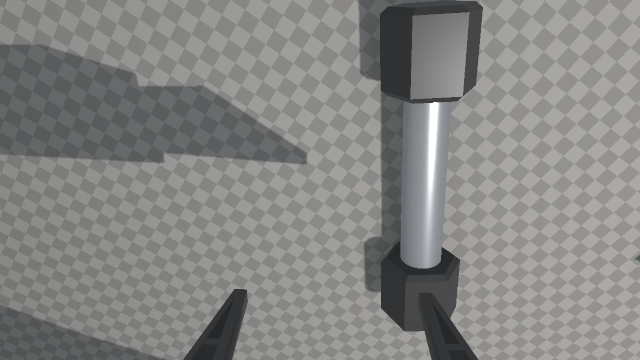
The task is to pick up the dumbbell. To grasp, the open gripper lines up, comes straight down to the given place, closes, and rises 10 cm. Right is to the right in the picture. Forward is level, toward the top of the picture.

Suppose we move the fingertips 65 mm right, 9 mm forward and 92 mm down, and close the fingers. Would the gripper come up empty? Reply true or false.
false
